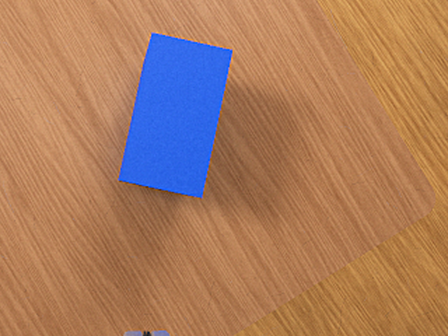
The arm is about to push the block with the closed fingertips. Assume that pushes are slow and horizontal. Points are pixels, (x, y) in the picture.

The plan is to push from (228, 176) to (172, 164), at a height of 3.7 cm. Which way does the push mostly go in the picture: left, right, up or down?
left

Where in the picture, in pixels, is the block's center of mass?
(169, 122)

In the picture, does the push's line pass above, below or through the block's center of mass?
Below it

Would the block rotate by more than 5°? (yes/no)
yes
